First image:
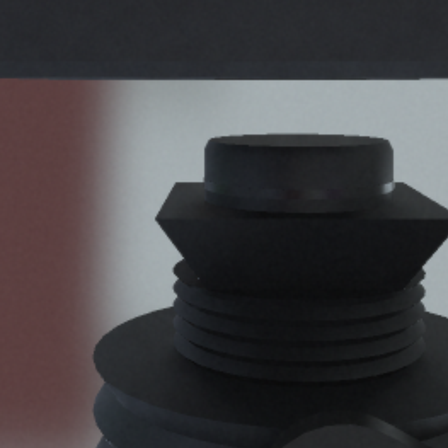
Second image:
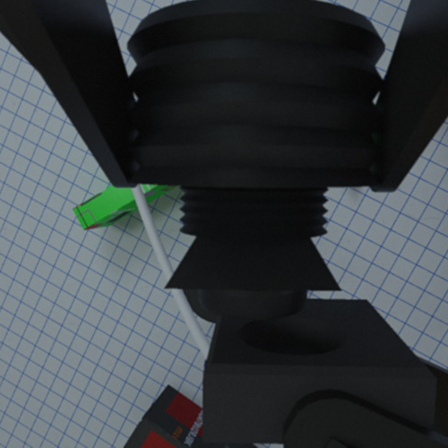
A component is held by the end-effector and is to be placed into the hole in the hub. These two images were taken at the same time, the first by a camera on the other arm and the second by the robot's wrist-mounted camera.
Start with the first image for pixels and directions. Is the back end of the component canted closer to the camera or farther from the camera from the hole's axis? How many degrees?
0°
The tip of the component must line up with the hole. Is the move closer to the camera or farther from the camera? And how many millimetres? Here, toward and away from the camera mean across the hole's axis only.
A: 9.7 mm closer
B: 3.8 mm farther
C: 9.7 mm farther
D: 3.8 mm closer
A
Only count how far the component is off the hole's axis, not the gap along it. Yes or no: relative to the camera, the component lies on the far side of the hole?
Yes
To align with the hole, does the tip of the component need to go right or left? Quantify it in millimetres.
left, 1.6 mm
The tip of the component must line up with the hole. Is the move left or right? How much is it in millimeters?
left, 1.6 mm
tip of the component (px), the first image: [298, 139]
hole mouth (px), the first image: [285, 79]
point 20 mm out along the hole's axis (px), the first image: [285, 241]
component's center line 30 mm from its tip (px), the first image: [297, 361]
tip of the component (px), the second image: [252, 303]
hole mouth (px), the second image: [291, 333]
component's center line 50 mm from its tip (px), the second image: [255, 82]
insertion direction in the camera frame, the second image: [-0.02, 0.99, 0.11]
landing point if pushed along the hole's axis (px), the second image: [252, 336]
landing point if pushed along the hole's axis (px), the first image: [298, 79]
